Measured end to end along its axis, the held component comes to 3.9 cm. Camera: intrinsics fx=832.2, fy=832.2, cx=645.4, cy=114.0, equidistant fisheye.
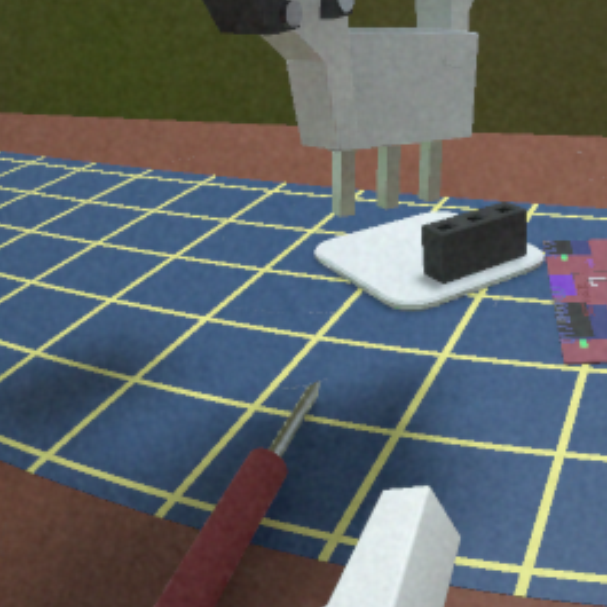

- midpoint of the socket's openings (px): [474, 216]
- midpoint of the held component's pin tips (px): [387, 206]
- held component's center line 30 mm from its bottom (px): [392, 72]
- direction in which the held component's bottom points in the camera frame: [-0.09, 0.98, 0.15]
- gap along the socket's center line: 30.1 mm
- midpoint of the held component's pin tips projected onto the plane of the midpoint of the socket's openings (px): [396, 326]

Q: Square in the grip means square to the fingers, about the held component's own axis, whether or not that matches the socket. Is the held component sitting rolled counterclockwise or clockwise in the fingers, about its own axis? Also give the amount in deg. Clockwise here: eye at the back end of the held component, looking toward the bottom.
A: clockwise, 21°

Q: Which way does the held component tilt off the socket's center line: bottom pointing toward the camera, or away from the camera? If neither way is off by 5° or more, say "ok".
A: ok

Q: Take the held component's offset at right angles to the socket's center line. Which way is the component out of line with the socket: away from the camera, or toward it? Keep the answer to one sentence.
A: It is out of line toward the camera.

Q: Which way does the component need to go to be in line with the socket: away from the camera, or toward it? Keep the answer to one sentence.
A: It needs to go away from the camera.
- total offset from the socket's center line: 76.3 mm
